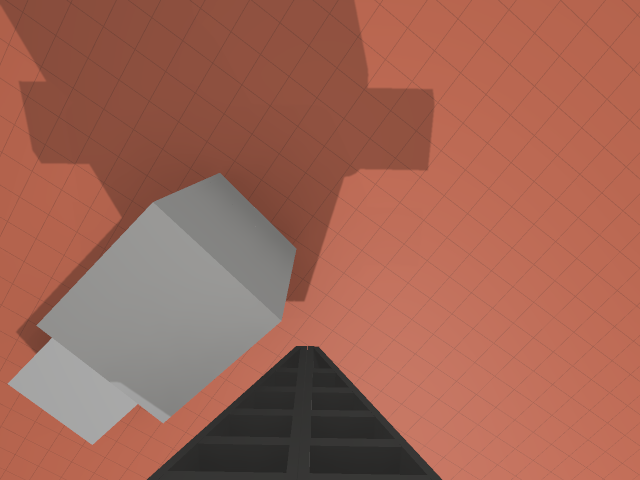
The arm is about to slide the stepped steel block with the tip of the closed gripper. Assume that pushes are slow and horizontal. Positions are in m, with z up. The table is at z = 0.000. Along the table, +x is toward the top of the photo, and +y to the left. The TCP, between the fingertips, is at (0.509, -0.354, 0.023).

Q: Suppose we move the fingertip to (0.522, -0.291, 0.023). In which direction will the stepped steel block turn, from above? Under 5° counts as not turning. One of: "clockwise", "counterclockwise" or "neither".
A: clockwise

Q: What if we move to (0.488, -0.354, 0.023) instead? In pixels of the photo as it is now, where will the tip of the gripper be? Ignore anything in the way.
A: (307, 404)

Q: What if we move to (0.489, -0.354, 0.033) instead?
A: (306, 422)
